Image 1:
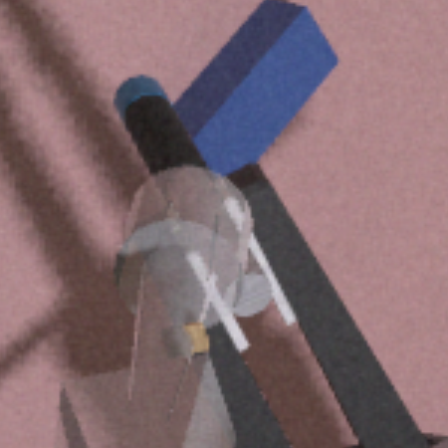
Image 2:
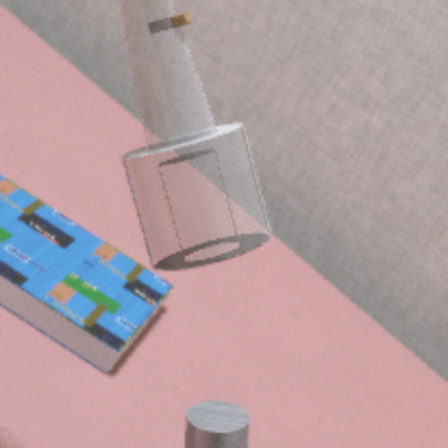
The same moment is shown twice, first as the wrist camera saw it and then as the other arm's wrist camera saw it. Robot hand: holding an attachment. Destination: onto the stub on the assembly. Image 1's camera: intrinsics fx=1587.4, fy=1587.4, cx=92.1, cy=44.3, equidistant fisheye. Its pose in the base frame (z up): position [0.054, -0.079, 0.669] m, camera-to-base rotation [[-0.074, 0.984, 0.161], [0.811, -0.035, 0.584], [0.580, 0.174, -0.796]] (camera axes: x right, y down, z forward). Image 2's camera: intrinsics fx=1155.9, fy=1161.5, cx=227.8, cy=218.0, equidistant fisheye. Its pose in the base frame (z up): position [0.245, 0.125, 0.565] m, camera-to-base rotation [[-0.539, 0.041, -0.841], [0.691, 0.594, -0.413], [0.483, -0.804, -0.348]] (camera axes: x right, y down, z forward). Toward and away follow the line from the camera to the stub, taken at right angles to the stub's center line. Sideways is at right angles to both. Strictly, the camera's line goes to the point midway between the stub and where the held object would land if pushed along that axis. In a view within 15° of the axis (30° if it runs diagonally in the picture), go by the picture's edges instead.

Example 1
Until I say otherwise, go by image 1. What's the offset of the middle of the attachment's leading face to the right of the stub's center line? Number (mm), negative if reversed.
-2.1
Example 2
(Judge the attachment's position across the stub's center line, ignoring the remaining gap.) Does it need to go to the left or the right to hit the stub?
right
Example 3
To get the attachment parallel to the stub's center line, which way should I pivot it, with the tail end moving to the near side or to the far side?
Far side
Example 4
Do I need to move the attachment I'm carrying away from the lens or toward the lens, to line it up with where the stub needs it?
I need to move it away from the lens.
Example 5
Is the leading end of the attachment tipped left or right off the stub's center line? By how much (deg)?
18 degrees right
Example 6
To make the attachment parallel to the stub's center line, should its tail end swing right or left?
Right
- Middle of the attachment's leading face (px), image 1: (190, 220)
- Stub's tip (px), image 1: (248, 295)
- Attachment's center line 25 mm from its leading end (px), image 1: (170, 313)
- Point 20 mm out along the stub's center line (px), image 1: (288, 367)
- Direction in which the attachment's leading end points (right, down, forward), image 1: [0.16, -0.38, 0.91]
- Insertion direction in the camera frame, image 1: [-0.21, -0.39, 0.90]
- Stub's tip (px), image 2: (218, 416)
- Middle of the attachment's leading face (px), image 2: (211, 251)
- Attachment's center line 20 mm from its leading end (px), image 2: (174, 110)
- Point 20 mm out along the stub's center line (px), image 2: (228, 264)
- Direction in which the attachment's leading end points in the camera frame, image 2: [0.25, 0.95, 0.16]
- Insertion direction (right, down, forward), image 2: [-0.06, 0.93, 0.35]
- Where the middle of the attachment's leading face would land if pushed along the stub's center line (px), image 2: (207, 326)
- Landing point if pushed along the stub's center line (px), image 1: (170, 182)
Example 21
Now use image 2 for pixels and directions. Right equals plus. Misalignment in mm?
-2.1 mm
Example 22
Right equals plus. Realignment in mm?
2.1 mm
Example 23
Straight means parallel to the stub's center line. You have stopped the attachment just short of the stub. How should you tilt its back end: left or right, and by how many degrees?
Right, 18°
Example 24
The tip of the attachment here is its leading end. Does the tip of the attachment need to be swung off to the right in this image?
No.
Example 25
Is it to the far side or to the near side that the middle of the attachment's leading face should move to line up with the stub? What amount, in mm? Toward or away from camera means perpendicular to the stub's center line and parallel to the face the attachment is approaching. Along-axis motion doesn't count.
24.9 mm to the near side
